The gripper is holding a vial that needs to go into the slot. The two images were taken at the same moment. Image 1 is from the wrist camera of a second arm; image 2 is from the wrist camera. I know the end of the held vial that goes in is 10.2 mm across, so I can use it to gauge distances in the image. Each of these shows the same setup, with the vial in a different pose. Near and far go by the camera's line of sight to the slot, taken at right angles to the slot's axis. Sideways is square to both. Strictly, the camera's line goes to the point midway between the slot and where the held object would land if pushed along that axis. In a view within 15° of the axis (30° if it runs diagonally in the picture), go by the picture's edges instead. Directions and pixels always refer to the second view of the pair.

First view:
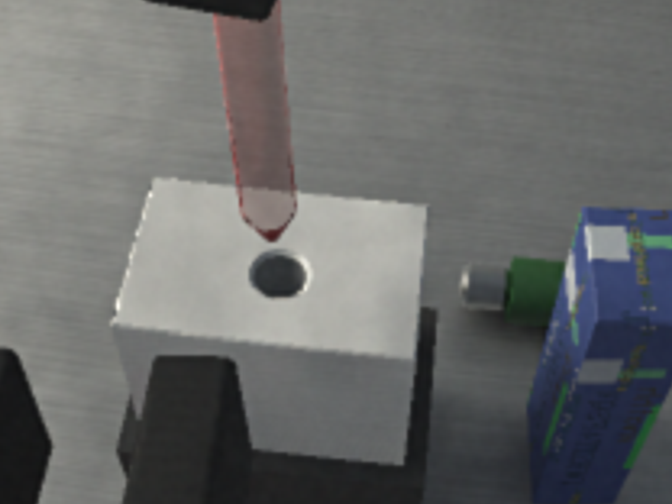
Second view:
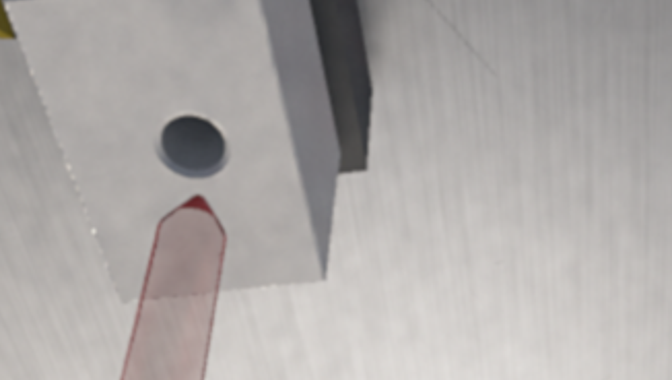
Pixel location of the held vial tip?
[198, 201]
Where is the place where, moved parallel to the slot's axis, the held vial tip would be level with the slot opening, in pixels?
[214, 146]

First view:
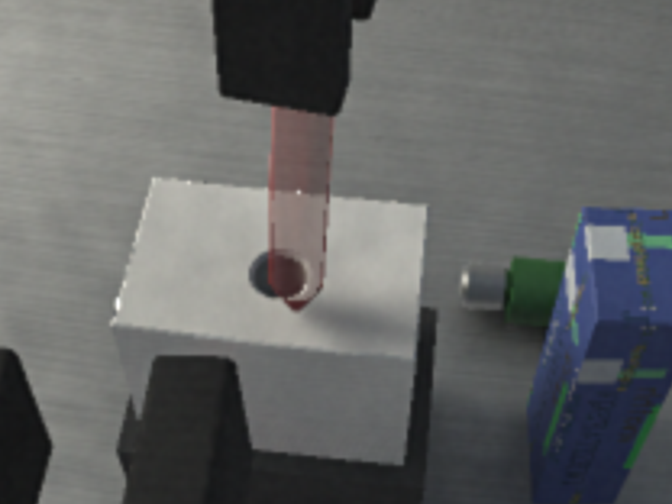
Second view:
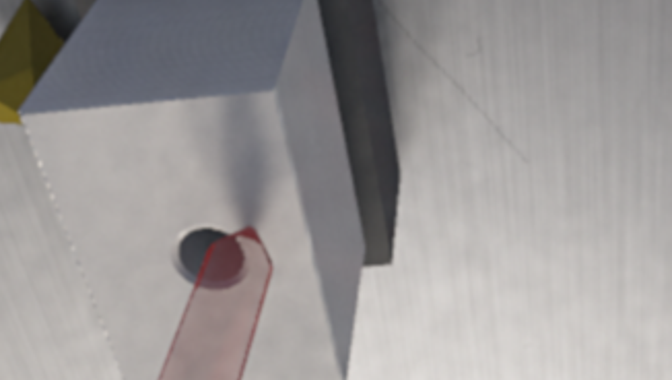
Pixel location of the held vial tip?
[249, 233]
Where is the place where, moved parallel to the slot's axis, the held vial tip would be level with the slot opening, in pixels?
[249, 232]
